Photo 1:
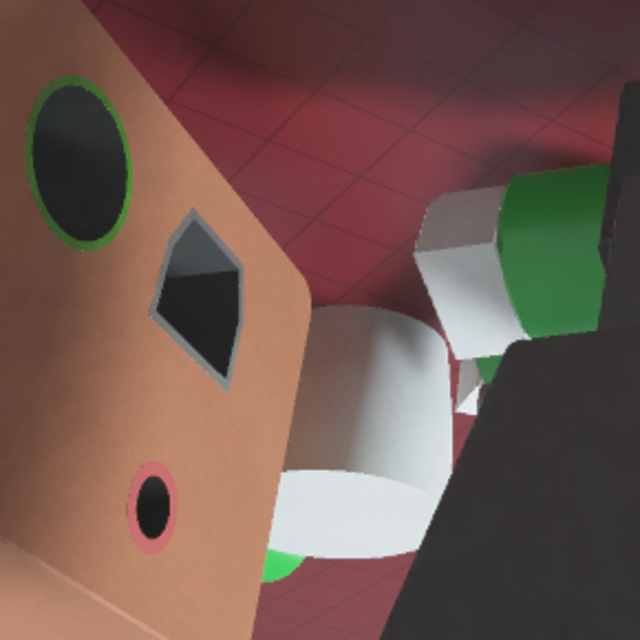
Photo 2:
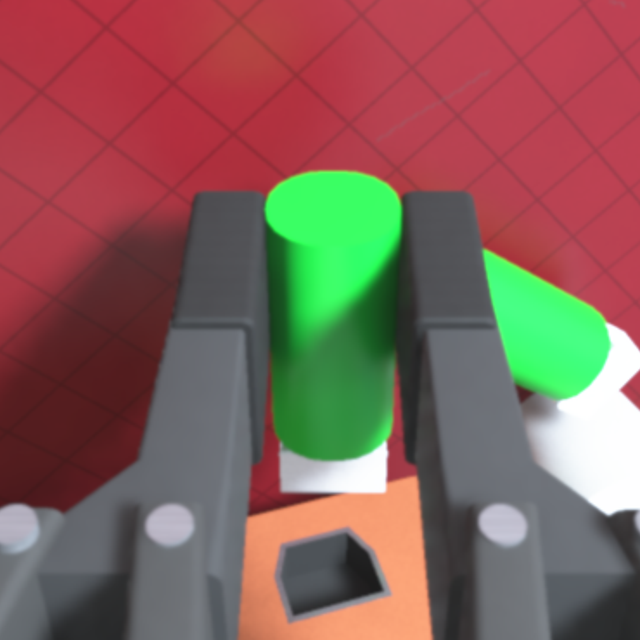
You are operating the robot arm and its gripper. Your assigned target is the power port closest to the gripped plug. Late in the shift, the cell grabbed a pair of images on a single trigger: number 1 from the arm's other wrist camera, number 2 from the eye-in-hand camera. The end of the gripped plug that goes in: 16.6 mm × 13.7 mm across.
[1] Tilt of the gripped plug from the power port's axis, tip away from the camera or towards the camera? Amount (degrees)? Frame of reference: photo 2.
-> towards, 1°

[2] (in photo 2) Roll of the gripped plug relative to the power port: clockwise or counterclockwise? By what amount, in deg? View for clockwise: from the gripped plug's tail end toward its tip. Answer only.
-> clockwise, 17°

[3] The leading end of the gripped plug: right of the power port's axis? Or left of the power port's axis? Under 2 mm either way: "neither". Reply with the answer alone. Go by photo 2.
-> neither

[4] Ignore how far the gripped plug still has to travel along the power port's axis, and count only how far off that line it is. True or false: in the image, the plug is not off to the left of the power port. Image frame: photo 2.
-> True

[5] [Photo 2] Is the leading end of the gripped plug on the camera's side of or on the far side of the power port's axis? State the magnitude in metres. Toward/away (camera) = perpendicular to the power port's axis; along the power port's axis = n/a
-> far side, 0.0006 m
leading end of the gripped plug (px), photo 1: [444, 268]
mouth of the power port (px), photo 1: [204, 294]
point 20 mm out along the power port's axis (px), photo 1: [366, 275]
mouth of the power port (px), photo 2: [327, 571]
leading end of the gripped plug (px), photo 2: [332, 459]
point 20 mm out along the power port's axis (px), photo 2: [327, 498]
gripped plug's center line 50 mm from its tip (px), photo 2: [333, 212]
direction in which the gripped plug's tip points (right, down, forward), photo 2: [0.00, 0.82, 0.57]
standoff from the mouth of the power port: 0.0291 m
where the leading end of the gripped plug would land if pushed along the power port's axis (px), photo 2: [331, 568]
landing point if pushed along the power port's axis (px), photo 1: [209, 296]
